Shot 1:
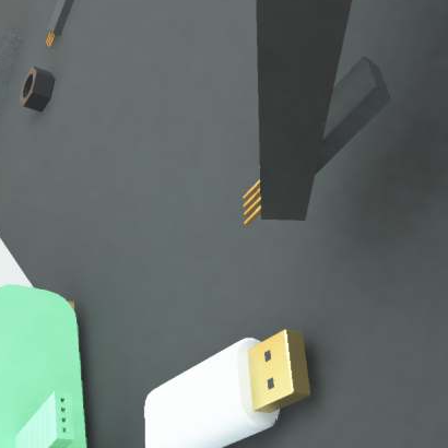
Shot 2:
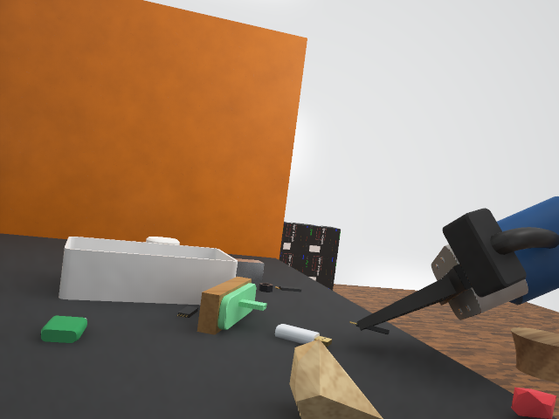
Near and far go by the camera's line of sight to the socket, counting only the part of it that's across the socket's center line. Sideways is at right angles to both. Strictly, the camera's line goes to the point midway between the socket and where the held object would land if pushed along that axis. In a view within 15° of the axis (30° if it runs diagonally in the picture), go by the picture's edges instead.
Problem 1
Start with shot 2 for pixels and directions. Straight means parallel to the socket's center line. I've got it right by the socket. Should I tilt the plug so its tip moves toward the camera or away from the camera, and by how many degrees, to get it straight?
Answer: Tip away from the camera, 4°
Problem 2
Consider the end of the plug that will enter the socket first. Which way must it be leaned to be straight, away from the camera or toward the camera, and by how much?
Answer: Away from the camera, 4°
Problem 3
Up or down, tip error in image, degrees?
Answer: Up 5°
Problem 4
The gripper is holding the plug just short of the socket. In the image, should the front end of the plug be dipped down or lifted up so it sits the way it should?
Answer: down
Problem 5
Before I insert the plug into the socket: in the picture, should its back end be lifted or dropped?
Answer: Lifted
